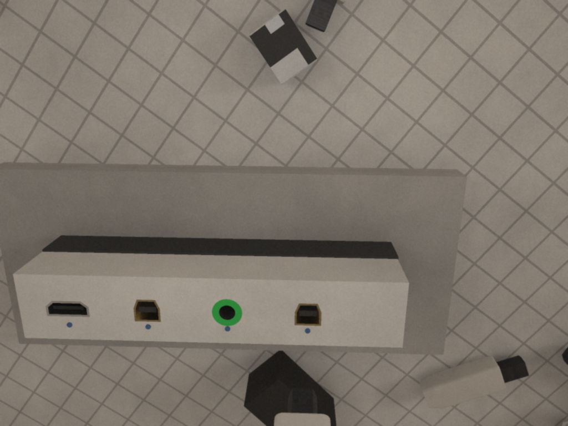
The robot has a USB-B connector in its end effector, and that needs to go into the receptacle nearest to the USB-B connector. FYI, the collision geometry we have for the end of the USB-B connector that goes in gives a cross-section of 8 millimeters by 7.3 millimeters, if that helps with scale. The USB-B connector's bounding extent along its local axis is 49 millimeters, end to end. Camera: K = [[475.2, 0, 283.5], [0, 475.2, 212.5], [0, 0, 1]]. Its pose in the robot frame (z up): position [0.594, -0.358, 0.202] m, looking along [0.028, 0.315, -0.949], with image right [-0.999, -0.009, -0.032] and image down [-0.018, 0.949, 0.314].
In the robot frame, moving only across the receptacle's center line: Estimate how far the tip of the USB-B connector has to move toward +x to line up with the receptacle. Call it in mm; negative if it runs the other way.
-2.1
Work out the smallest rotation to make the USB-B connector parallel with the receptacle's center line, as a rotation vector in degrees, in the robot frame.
[-1, -1, 0]
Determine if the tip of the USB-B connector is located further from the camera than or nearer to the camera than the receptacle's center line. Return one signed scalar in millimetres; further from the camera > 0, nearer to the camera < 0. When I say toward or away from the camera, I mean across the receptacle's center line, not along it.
3.6
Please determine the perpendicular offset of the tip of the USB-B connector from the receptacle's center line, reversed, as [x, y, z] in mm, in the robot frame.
[-2.1, -3.7, 0.0]
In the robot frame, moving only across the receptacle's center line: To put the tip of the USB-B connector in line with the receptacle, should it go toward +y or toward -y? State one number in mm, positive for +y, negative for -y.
-3.7
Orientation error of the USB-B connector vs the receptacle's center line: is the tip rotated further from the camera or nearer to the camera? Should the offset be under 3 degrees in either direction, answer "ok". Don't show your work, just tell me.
ok
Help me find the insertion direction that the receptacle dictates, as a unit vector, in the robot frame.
[0.00, 0.00, -1.00]
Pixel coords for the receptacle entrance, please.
[308, 314]
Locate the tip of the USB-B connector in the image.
[302, 398]
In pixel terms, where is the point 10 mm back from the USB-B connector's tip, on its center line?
[302, 423]
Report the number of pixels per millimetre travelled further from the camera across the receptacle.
2.5
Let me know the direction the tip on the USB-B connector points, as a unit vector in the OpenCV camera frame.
[0.05, -0.30, 0.95]
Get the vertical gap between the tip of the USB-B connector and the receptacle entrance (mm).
39.4 mm
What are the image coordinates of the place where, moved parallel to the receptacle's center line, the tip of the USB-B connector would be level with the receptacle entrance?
[302, 323]
